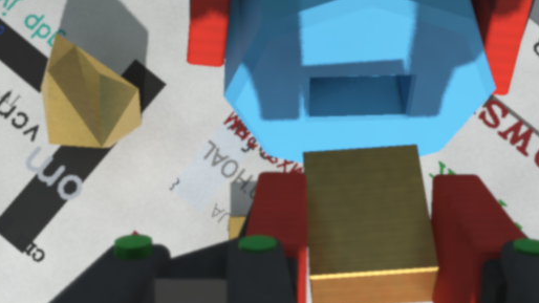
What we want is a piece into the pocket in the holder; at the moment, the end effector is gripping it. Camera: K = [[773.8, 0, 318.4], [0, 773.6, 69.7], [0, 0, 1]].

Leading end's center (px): (359, 165)
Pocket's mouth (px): (359, 99)
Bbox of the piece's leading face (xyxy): [302, 142, 417, 187]
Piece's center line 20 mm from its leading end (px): (370, 266)
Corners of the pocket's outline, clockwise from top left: (309, 79), (412, 77), (406, 117), (308, 119)
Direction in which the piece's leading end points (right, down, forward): [-0.06, -0.75, 0.66]
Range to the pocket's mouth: 16.4 cm
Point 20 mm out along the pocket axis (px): (369, 176)
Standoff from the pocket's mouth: 23.3 mm
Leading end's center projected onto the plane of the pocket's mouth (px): (348, 72)
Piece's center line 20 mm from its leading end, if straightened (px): (371, 264)
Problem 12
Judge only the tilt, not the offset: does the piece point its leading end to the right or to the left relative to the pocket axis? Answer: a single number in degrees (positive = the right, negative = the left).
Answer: 0
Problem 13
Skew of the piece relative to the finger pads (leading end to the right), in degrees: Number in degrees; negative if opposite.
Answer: -3
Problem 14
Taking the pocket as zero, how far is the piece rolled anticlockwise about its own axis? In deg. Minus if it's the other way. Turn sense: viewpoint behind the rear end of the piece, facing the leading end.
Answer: 4
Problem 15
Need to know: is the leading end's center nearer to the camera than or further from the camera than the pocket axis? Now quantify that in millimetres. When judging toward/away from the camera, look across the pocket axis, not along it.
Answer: Nearer, 8.7 mm
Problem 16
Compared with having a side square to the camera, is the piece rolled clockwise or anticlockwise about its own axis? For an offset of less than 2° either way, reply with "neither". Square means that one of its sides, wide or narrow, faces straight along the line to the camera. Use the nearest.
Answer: Clockwise
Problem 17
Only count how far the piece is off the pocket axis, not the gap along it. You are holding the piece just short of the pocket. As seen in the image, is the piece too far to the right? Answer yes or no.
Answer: No
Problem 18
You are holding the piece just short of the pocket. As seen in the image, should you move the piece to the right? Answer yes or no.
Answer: Yes
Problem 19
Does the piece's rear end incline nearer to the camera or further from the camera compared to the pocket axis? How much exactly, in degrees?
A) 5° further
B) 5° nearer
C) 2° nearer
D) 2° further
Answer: D
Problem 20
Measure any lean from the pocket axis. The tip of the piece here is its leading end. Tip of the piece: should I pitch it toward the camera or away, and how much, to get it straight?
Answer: Away, 2°
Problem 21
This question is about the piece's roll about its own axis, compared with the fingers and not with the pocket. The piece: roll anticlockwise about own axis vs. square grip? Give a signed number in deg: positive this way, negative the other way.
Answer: 4
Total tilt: 2°
